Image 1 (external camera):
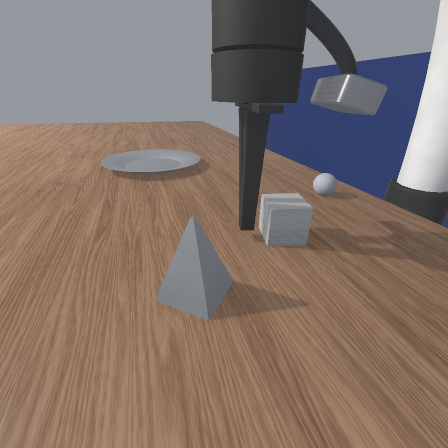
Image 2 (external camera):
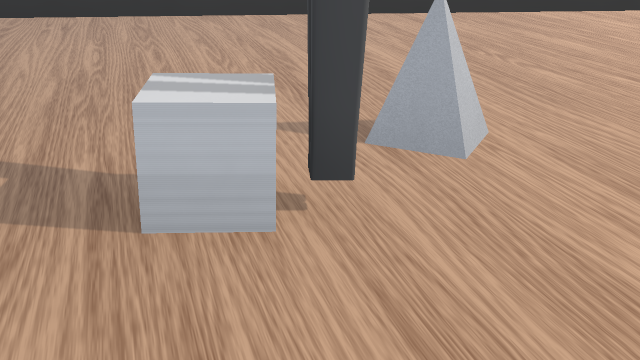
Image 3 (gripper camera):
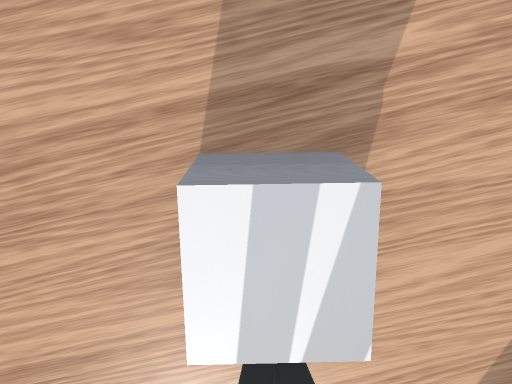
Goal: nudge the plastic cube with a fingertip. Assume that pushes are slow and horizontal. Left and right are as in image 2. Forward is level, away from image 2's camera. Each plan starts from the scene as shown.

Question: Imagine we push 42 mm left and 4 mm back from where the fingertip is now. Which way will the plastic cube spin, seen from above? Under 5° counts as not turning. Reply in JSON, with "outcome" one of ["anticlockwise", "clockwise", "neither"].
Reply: {"outcome": "neither"}

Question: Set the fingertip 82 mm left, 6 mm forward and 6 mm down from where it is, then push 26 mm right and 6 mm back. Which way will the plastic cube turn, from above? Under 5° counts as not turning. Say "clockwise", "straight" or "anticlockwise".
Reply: straight

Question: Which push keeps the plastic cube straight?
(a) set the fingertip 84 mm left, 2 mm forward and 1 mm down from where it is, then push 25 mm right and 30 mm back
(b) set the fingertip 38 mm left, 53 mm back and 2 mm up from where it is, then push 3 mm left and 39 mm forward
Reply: (b)

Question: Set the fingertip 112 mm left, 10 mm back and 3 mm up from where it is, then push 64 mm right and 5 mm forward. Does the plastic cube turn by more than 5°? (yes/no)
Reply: no

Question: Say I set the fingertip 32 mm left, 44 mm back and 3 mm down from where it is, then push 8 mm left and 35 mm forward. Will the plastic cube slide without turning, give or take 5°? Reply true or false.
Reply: true

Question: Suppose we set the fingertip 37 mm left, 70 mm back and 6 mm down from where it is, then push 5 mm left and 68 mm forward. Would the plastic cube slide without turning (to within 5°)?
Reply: Yes.
